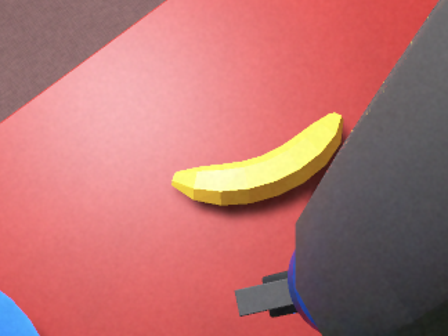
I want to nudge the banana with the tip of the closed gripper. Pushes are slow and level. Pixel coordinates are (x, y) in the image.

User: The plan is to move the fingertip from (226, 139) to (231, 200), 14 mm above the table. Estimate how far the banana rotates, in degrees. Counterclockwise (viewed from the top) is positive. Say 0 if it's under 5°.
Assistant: 34

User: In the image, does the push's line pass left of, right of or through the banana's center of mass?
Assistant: Left of it

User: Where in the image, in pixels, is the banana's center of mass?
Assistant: (267, 168)

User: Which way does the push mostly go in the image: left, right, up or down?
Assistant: down
